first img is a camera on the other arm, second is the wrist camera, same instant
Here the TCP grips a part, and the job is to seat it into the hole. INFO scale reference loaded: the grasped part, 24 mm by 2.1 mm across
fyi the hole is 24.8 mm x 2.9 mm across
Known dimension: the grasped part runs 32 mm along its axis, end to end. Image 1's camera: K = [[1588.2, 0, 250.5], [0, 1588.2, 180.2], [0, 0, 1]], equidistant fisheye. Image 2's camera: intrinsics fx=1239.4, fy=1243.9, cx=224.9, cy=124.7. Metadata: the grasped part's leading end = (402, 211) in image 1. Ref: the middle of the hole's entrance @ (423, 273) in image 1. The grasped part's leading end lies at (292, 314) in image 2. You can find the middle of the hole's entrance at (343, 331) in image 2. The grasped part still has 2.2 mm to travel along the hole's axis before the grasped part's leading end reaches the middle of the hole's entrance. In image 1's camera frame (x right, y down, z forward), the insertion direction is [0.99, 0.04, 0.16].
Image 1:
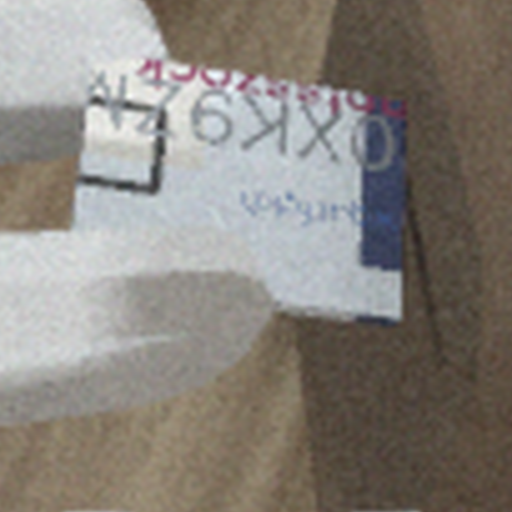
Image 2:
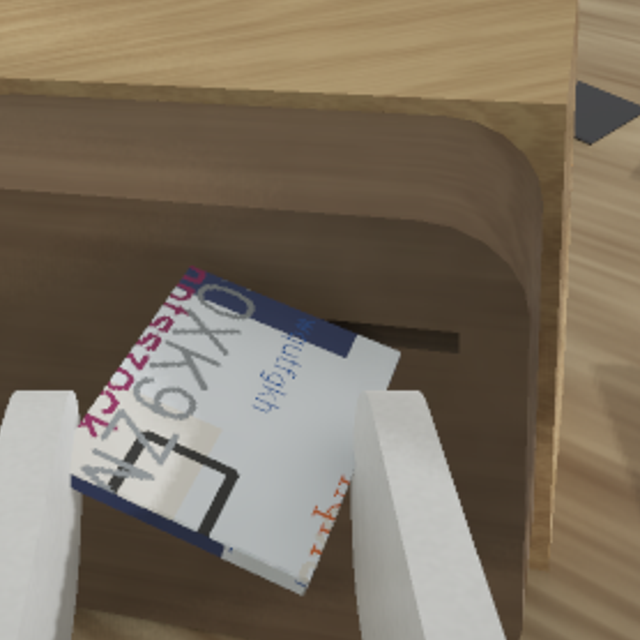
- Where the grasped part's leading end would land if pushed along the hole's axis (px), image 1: (423, 212)

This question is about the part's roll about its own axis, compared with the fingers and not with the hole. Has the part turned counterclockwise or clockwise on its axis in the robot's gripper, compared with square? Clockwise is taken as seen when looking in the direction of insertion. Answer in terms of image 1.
Clockwise

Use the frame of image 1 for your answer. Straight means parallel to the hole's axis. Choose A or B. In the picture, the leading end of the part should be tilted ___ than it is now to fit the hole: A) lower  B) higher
B
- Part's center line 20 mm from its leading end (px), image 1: (202, 180)

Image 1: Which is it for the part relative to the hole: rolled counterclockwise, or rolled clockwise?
Clockwise
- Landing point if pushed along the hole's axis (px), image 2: (297, 301)
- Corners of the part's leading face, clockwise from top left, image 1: (406, 101), (402, 319), (396, 327), (400, 112)
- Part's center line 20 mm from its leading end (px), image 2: (225, 437)
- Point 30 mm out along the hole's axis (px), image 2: (276, 553)
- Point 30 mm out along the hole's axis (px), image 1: (118, 262)

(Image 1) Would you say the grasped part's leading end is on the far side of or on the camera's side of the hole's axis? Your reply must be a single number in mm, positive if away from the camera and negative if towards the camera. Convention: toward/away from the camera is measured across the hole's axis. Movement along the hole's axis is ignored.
0.7

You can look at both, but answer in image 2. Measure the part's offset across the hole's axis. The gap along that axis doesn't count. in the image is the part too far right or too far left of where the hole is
too far left

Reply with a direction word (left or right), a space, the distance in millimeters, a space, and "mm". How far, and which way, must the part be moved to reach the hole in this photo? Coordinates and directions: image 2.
right 5.7 mm

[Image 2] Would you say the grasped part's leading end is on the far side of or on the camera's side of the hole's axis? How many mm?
1.9 mm to the camera's side
